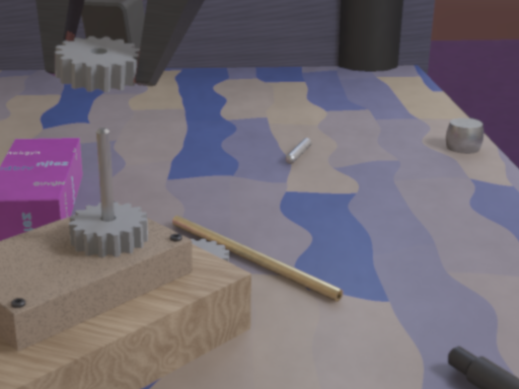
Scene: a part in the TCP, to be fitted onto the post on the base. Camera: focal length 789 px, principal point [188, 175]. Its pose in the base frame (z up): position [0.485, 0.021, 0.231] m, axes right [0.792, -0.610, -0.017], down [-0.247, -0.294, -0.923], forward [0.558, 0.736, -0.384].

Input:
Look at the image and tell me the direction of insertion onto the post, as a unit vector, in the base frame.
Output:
[0.00, 0.00, -1.00]

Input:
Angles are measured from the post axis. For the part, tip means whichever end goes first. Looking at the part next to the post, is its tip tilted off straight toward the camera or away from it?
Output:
Its tip is tilted off away from the camera.

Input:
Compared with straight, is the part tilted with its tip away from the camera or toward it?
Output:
It's tilted with its tip away from the camera.

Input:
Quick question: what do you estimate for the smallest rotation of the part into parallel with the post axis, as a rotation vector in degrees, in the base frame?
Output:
[-8, 0, 0]

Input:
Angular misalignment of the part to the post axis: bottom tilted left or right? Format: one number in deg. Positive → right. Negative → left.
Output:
-4.2

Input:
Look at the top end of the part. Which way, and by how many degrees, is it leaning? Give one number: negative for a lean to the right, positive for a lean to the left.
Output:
-4.2°

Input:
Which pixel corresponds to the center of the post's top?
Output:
[102, 128]

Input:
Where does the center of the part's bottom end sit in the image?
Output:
[98, 75]

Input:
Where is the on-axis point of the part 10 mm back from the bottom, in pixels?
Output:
[98, 54]

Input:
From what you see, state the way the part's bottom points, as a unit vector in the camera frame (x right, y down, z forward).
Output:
[-0.07, 0.87, 0.48]

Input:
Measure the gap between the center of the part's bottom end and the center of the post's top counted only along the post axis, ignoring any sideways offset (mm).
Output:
26.0 mm

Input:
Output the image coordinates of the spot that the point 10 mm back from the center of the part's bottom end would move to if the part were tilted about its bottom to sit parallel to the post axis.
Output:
[96, 53]

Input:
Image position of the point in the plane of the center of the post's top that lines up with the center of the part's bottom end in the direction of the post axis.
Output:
[101, 129]
